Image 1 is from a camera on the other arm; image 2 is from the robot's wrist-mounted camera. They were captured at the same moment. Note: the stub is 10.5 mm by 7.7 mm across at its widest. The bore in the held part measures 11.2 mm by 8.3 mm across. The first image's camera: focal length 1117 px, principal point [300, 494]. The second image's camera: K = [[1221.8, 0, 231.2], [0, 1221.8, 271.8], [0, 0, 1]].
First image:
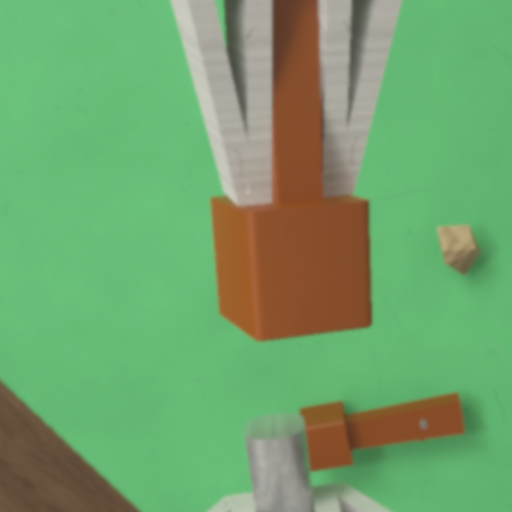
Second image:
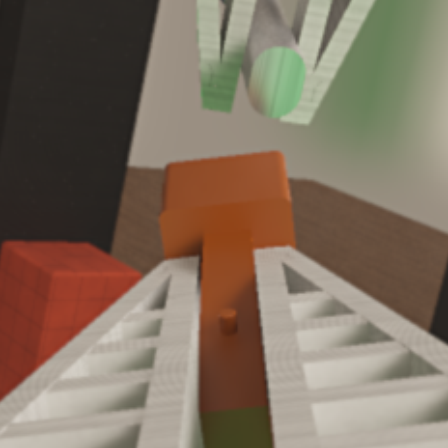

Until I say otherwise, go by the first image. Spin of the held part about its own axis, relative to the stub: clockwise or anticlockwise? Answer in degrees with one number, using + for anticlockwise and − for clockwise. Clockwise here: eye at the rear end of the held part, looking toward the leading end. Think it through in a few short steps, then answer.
Across its leading end, its midline runs from [235, 327] to [349, 313]
Matched to the stub, that would run from [233, 324] to [352, 317]
So it's rolled about 17° anticlockwise
=> 17

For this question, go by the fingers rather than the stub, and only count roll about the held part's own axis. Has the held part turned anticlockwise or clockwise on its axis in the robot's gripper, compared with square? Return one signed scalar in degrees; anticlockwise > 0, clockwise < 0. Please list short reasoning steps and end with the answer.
Across its leading end, its midline runs from [235, 327] to [349, 313]
Square in the fingers, that would run from [235, 327] to [349, 313]
So it's rolled about 0°
=> 0

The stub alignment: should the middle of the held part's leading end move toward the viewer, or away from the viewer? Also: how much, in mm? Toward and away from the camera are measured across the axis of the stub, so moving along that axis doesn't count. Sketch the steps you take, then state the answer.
The first image: leading end at [293, 320], stub at [274, 425]
The second image: leading end at [231, 220], stub at [276, 82]
Let g be the gap along the axis, d the offset away from the first image's camera, and s the offset to the right in the first image
s ≈ 4.2 mm
In the first image it looks 14.1 mm out along the axis: 0.95 g + 0.3 d = 14.1
In the second image it looks 16.0 mm out along the axis: 0.34 g + 0.83 d - 0.44 s = 16.0
Solving: g = 9.2 mm, d = 17.7 mm
=> toward, 17.7 mm

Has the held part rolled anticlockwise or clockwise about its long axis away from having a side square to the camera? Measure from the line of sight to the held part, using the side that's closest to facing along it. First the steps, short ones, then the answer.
Across its leading end, its midline runs from [235, 327] to [349, 313]
Square to the camera, that would run from [233, 323] to [353, 317]
So it's rolled about 18° anticlockwise
=> anticlockwise

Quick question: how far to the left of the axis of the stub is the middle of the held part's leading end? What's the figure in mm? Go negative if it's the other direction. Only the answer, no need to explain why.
-4.2

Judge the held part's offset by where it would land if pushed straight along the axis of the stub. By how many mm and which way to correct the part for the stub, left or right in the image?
4.2 mm left

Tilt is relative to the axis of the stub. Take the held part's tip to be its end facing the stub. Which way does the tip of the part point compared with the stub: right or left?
Left
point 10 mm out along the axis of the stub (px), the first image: [264, 349]
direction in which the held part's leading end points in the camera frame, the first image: [0.05, 0.93, 0.37]
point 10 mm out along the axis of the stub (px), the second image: [284, 107]
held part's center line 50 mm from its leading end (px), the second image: [237, 419]
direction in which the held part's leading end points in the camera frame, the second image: [-0.01, -0.45, 0.89]
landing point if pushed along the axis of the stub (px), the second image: [226, 193]
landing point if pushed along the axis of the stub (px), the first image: [300, 384]
